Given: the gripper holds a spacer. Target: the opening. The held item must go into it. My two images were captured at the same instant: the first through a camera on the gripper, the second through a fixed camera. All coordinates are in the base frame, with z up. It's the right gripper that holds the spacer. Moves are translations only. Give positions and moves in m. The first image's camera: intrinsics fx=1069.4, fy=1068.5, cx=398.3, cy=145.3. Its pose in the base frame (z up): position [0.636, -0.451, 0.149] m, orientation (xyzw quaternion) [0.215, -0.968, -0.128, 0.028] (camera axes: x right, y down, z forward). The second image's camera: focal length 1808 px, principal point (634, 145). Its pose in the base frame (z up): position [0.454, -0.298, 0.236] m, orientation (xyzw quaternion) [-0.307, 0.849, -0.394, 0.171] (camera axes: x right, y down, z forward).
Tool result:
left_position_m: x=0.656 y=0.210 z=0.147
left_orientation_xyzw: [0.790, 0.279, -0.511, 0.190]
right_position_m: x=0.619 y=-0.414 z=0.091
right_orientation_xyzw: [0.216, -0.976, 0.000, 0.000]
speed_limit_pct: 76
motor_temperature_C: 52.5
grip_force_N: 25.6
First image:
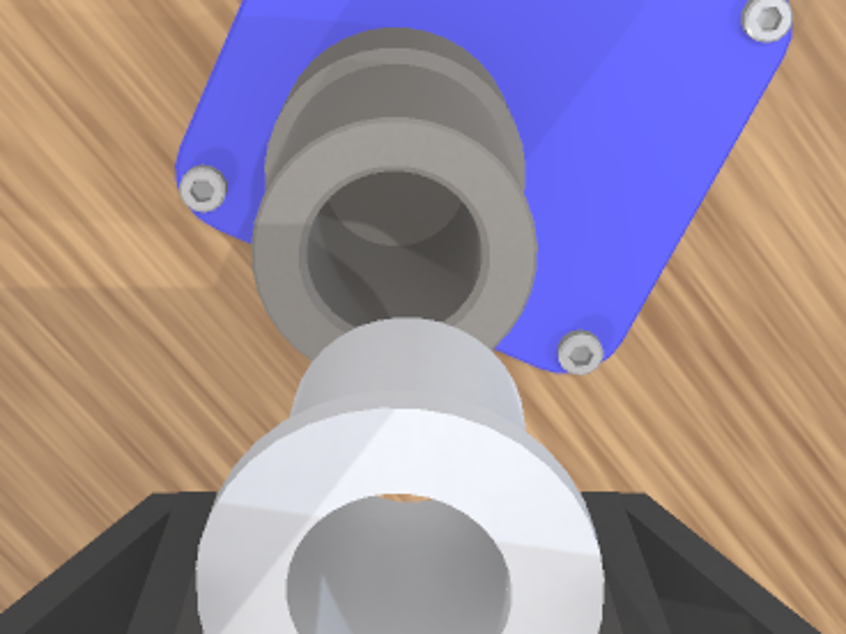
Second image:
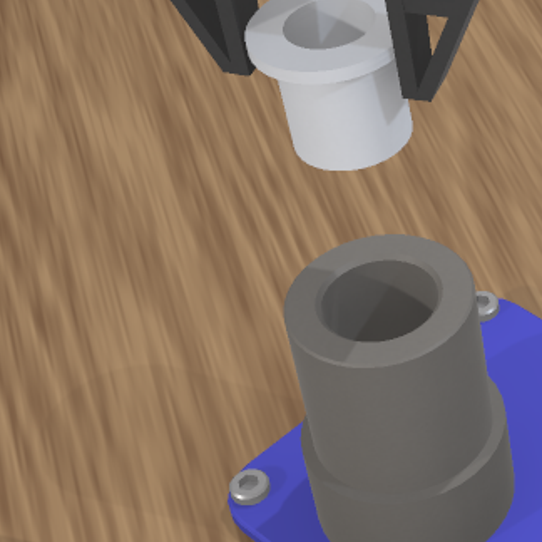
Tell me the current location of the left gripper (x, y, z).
x=0.656 y=0.210 z=0.147

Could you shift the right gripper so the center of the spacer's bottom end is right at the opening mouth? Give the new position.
x=0.620 y=-0.414 z=0.059
